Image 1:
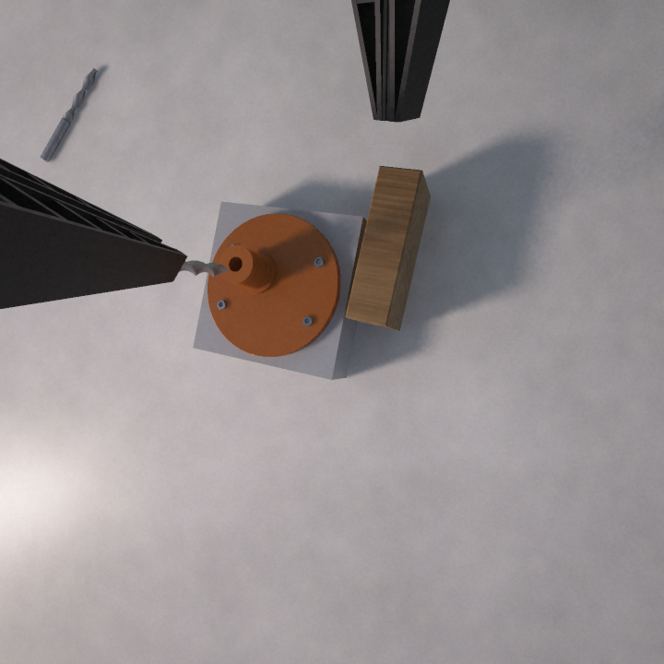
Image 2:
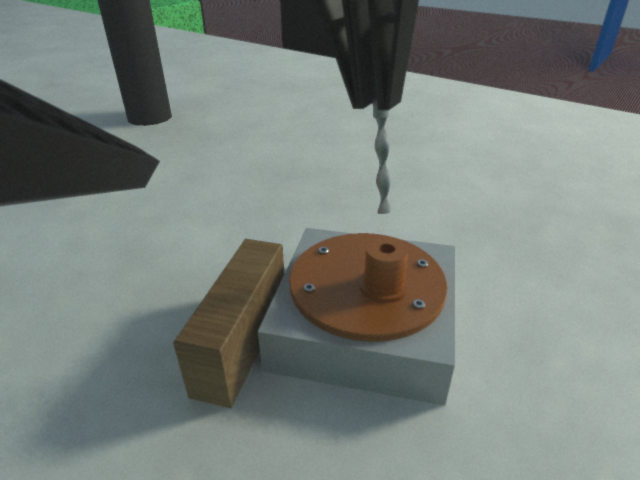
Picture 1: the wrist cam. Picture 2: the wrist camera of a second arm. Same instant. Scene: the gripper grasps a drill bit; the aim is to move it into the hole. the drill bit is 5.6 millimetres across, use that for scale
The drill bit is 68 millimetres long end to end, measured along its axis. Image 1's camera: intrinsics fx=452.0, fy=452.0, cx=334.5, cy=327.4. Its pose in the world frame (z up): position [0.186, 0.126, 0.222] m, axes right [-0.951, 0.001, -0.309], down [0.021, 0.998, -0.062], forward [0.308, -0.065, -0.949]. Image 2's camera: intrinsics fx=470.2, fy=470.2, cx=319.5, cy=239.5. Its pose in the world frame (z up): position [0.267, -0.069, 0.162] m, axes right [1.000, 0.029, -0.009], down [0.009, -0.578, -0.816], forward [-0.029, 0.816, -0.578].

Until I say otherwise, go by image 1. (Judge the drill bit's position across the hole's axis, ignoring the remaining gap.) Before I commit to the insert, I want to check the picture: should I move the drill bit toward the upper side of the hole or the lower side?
Move it toward the upper side in the picture.
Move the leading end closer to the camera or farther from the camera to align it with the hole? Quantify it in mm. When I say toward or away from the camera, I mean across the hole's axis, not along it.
Farther, 3.5 mm
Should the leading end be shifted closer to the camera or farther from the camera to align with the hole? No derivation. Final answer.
Farther
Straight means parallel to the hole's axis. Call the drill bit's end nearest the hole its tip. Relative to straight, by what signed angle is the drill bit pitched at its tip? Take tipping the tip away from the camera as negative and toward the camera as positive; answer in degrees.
-8°
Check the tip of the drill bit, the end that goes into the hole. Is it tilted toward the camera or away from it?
Away from it
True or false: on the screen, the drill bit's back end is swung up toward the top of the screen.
False
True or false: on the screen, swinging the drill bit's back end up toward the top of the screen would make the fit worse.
False
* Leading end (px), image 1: (221, 270)
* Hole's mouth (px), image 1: (235, 264)
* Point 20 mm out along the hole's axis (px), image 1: (209, 254)
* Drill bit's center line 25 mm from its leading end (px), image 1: (188, 267)
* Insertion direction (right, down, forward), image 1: [0.31, 0.06, 0.95]
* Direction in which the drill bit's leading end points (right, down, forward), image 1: [0.22, -0.08, 0.97]
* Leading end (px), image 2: (384, 212)
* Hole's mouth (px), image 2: (387, 248)
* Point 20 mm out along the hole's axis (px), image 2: (390, 206)
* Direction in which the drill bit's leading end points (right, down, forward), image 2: [0.09, 0.89, 0.45]
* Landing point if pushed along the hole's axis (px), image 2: (381, 240)
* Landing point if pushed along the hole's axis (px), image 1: (238, 276)
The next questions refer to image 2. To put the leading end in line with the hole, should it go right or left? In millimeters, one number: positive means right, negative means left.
2.4
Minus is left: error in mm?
-2.4 mm
